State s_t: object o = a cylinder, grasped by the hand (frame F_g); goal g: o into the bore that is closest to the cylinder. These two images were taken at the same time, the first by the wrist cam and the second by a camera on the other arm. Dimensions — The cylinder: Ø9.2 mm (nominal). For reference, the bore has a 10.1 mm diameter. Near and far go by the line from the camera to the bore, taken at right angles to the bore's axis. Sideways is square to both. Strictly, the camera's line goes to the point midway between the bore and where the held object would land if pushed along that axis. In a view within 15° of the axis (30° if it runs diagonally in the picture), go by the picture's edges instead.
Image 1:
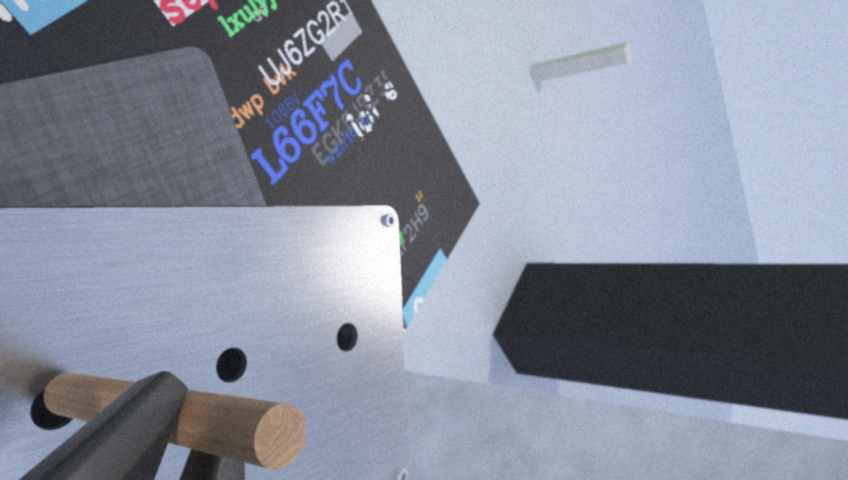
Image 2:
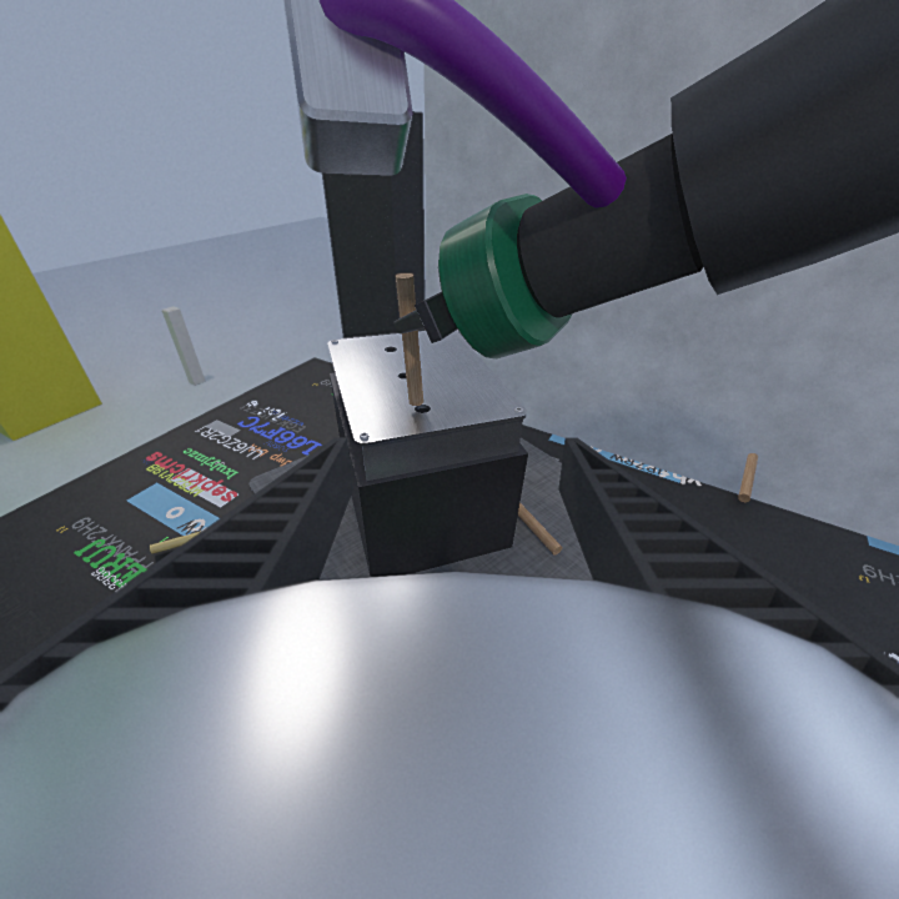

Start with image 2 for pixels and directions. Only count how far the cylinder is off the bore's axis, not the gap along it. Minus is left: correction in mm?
3.8 mm
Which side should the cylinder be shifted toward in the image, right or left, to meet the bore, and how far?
Right, 3.8 mm
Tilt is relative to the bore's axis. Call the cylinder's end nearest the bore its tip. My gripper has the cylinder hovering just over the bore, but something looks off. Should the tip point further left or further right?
Further left.
